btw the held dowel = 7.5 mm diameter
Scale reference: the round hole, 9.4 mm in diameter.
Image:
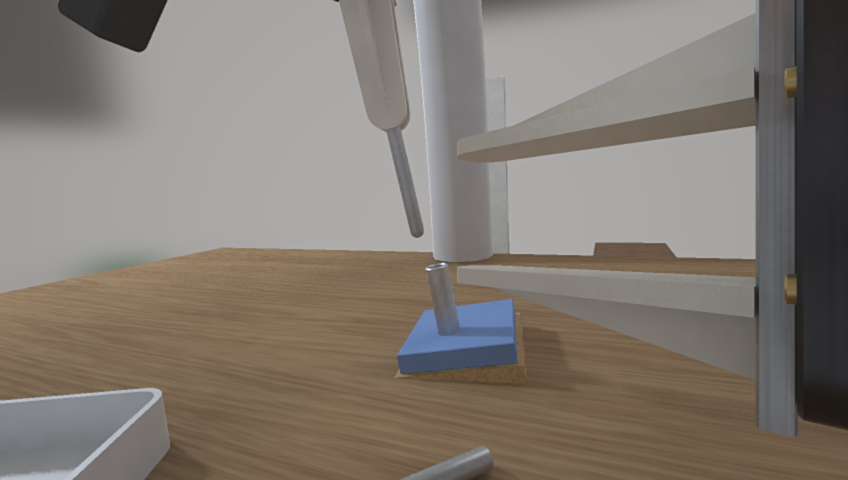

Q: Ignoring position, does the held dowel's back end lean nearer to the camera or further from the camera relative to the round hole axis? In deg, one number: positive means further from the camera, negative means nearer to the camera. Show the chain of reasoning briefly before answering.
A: If it were straight, the held dowel would be seen about 84° from end-on
It's seen about 84° from end-on
Its back end leans 84 - 84 = 0°
Answer: 0
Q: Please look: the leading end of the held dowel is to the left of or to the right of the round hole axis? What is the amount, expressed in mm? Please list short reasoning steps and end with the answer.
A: Tip at [418, 237], round hole at [436, 265]
Gap along the axis ≈ 16.9 mm
Pushed straight in, it lands at [424, 268]
Its miss has a component of 11.8 px to the left
Scale that way ≈ 1.88 px/mm
Offset = 11.8 / 1.88 = 6.3 mm
Answer: left, 6.3 mm
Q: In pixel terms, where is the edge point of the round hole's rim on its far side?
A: [436, 264]
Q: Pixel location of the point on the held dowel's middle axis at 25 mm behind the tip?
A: [407, 190]
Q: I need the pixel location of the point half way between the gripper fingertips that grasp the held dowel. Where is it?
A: [392, 130]
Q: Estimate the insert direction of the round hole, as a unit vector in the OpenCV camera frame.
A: [0.19, 0.97, 0.12]
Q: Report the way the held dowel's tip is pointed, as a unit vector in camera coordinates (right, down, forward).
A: [0.23, 0.97, 0.11]
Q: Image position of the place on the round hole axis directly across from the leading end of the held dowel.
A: [430, 235]
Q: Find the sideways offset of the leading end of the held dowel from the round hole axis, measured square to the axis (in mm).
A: 6.4 mm
